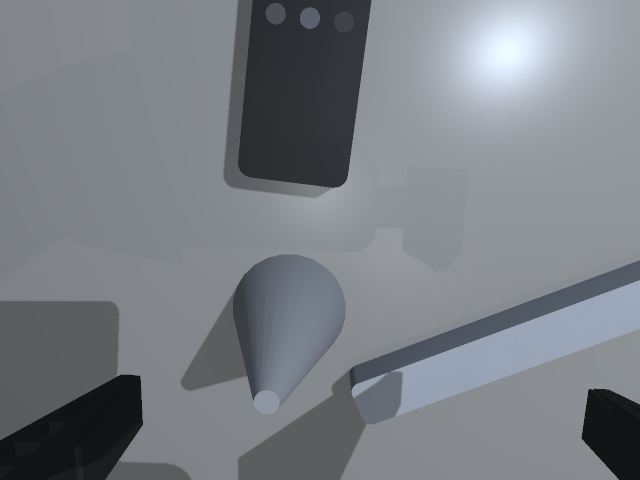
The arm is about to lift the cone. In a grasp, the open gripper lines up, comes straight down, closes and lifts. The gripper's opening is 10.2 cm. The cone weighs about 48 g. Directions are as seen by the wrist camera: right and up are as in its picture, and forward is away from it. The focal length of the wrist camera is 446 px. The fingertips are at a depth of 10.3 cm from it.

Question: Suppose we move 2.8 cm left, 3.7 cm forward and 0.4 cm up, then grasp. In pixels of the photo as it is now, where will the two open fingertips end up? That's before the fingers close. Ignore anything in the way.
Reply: (99, 345) and (423, 354)

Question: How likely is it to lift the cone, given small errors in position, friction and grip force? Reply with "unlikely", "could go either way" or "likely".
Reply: likely

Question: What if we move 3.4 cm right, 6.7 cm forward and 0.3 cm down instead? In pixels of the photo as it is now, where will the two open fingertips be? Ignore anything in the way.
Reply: (301, 344) and (569, 352)

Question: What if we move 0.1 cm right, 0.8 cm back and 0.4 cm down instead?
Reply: (132, 432) and (611, 447)
